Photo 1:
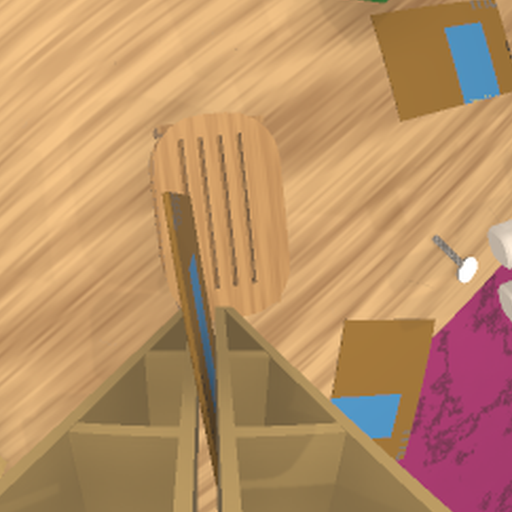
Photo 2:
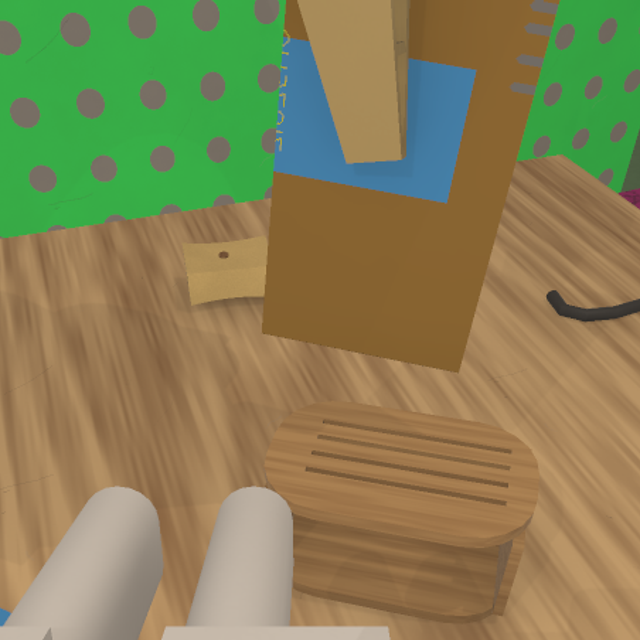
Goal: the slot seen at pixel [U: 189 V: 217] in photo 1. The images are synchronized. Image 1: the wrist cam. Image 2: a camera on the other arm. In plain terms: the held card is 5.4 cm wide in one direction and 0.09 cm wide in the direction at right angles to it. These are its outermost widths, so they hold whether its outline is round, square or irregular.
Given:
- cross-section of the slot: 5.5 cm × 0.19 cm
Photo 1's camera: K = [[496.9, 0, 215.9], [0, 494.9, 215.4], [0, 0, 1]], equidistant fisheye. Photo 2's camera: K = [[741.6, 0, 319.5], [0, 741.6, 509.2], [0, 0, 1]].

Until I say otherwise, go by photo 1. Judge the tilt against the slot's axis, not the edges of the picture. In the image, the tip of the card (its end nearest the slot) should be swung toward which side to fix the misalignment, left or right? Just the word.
left
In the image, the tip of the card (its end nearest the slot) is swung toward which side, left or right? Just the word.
right
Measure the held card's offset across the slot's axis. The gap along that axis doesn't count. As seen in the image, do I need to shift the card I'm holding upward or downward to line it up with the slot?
upward
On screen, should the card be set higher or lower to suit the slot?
higher
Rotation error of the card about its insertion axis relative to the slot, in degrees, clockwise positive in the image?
-2.4
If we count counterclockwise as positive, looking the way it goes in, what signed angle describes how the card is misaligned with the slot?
2.4°
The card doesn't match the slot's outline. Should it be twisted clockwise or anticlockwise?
clockwise
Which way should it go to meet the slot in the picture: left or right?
Left
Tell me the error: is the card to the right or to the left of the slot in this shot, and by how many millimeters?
To the right, 1 millimeter
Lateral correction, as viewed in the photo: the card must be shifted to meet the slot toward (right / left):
Left
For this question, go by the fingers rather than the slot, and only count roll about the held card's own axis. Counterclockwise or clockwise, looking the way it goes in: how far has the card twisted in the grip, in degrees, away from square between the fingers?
counterclockwise, 9.6 degrees
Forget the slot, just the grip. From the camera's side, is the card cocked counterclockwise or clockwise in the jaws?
counterclockwise
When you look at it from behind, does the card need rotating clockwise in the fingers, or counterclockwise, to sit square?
clockwise
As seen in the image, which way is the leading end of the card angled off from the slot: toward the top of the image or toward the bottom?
bottom
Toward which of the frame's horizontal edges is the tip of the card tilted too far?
Toward the bottom edge
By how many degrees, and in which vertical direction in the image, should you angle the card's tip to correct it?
3.8° up
